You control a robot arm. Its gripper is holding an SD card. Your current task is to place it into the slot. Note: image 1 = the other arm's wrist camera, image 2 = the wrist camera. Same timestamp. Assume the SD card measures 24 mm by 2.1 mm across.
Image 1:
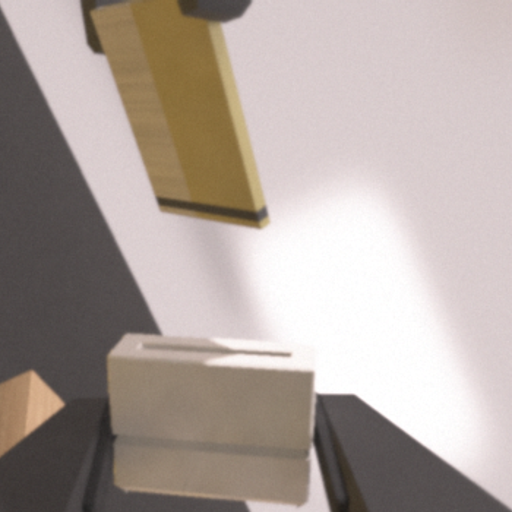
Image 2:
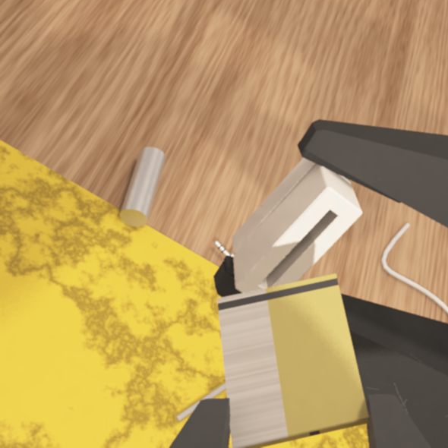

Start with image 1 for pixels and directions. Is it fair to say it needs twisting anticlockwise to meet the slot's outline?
Yes
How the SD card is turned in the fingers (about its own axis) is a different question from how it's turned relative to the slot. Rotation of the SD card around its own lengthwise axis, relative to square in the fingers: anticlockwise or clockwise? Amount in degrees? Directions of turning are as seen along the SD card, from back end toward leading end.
8 degrees anticlockwise
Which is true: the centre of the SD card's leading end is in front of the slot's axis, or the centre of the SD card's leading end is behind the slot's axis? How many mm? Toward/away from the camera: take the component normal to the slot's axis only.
7.1 mm behind
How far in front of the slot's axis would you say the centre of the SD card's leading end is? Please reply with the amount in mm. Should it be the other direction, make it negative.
-7.1
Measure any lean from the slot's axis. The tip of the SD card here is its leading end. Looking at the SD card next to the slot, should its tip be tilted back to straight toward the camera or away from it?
Its tip should be tilted back toward the camera.
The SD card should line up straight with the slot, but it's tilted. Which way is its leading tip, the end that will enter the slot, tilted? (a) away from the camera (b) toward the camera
a
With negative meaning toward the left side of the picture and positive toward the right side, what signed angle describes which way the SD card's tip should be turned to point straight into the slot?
-16°
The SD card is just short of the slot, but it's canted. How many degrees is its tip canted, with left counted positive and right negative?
-16°
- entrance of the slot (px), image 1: (214, 349)
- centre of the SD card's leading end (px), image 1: (211, 217)
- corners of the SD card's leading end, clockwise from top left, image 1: (160, 212), (169, 207), (271, 224), (261, 230)
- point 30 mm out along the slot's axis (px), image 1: (214, 154)
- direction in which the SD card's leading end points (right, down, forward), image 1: [0.27, 0.79, 0.55]
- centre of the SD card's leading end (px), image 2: (277, 288)
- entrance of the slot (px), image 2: (298, 251)
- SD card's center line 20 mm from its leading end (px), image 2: (292, 375)
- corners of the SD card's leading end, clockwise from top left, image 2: (217, 297), (335, 272), (336, 278), (219, 303)
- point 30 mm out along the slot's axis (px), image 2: (315, 329)
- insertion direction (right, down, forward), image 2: [-0.18, -0.46, 0.87]
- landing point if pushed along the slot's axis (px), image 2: (270, 240)
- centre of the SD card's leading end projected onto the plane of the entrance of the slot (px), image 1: (211, 334)
